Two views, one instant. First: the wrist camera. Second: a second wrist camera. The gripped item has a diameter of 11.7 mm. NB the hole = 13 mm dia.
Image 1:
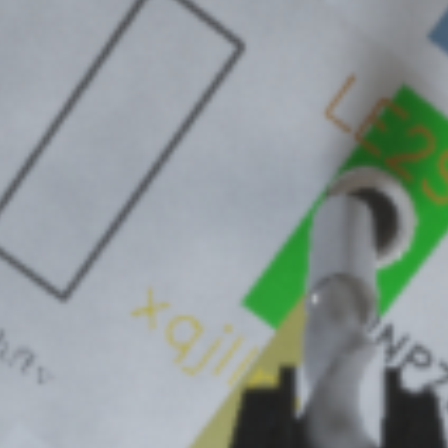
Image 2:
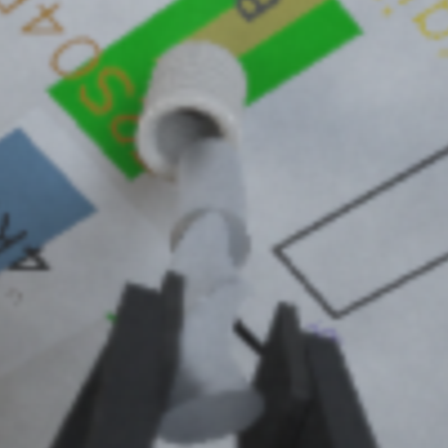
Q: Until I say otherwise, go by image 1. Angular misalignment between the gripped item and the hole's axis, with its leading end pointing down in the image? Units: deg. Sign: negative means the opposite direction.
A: -15

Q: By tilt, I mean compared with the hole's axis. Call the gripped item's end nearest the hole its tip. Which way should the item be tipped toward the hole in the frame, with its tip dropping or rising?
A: dropping

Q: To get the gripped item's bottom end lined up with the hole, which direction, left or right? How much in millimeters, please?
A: right, 5 mm

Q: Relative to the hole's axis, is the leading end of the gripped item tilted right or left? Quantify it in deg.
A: 0°
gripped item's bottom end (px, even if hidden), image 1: (342, 222)
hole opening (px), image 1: (367, 221)
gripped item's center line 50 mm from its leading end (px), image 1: (340, 343)
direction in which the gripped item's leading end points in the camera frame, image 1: [0.01, -0.44, 0.90]
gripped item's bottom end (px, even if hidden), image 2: (210, 167)
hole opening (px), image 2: (188, 143)
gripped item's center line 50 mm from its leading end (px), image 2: (210, 277)
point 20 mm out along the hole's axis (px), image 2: (177, 203)
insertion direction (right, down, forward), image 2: [0.07, -0.46, 0.89]
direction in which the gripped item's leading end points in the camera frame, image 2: [0.00, -0.22, 0.98]
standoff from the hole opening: 6 mm
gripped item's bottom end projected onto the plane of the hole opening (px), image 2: (212, 152)
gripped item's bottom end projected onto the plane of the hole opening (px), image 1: (343, 219)

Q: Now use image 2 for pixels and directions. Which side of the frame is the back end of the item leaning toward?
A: Right

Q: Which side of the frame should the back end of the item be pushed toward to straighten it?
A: Left
